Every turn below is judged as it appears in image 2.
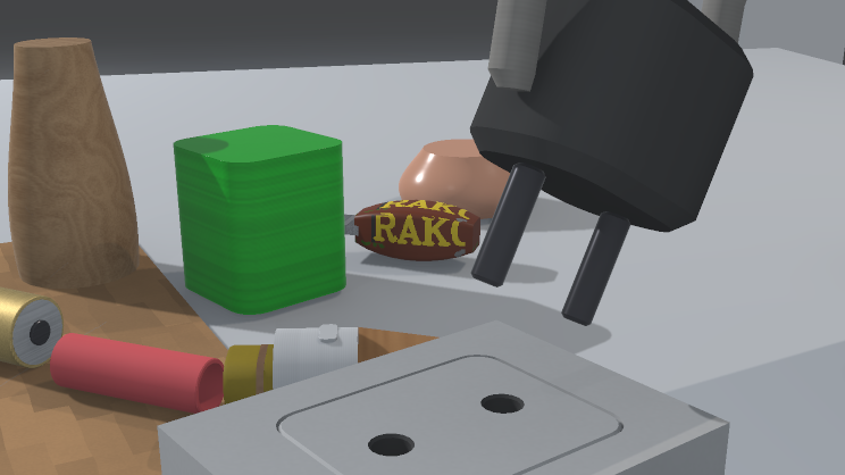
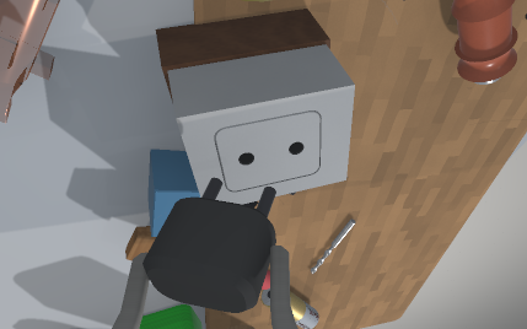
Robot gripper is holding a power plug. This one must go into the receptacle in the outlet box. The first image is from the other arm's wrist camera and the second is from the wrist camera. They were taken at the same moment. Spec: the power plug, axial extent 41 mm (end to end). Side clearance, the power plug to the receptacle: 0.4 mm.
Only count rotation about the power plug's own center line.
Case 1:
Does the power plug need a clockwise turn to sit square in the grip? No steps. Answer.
No
